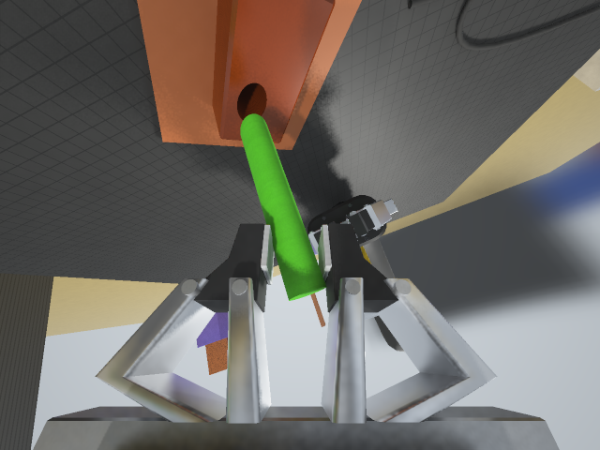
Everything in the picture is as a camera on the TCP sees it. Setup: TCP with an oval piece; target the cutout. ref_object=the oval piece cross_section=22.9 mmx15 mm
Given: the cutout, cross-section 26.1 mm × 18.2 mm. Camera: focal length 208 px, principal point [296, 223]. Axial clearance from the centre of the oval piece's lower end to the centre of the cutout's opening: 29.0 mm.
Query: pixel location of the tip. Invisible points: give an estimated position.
[254, 132]
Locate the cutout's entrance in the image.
[252, 104]
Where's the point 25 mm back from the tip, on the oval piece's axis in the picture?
[266, 168]
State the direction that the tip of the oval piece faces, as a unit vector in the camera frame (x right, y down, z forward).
[-0.31, -0.87, 0.38]
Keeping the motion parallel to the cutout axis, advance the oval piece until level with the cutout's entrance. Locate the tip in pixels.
[243, 98]
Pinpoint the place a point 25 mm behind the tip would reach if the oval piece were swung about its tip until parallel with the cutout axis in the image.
[266, 168]
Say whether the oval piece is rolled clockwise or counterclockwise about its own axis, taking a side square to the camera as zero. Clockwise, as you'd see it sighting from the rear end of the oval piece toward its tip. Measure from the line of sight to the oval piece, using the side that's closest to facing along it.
clockwise
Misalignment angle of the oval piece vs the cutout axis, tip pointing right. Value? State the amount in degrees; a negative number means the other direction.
0
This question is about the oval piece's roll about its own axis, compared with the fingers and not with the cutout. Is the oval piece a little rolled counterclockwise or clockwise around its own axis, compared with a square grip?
clockwise
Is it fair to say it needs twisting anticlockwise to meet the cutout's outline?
No
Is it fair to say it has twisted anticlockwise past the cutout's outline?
Yes
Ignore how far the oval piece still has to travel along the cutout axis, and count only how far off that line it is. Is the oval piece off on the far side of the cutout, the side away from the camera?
No
